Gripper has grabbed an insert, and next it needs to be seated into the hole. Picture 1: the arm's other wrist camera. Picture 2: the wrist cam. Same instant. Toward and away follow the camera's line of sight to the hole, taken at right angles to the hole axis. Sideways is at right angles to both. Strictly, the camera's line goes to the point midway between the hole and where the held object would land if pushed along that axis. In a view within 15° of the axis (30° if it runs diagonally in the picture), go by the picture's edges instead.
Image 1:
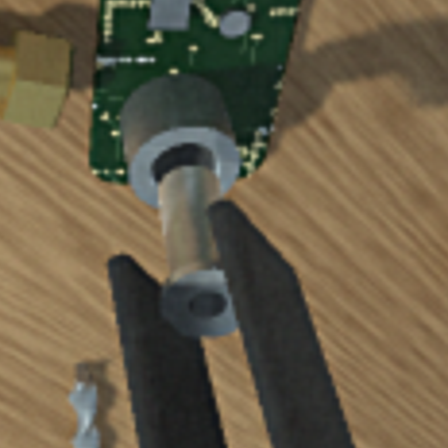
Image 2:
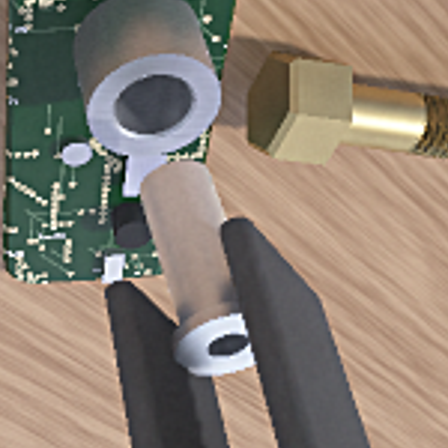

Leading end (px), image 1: (189, 190)
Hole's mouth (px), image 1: (184, 170)
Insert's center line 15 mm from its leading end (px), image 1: (198, 248)
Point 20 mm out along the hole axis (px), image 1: (203, 249)
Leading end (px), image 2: (174, 184)
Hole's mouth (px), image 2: (153, 107)
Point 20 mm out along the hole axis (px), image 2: (180, 204)
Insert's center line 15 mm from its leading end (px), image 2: (202, 267)
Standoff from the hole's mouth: 11 mm
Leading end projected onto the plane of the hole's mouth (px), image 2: (160, 132)
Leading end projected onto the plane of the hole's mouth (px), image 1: (179, 148)
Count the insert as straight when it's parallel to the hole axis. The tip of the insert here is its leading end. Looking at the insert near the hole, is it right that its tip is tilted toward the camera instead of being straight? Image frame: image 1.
No
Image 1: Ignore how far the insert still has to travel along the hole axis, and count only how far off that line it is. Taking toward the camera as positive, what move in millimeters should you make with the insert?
-5 mm
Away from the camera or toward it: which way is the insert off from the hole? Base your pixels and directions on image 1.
toward
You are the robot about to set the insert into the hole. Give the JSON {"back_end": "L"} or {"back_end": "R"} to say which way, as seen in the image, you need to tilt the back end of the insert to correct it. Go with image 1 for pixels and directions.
{"back_end": "R"}
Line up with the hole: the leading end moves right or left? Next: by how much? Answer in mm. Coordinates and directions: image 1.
0 mm
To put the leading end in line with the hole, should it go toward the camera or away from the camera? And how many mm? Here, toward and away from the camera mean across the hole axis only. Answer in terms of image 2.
Toward, 5 mm
